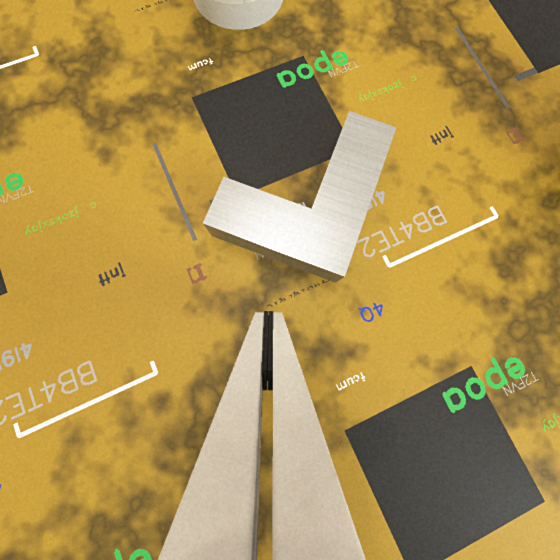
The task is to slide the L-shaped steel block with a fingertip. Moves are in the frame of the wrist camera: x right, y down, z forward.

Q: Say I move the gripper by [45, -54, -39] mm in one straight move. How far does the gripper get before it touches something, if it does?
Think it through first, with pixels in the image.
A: Path of the gripper's tip: [268, 321] to [383, 193]
Height above the table: 12 mm to 59 mm
Nothing is in the way.
Answer: All the way

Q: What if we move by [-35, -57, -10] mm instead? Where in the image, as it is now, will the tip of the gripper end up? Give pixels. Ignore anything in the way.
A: [196, 206]
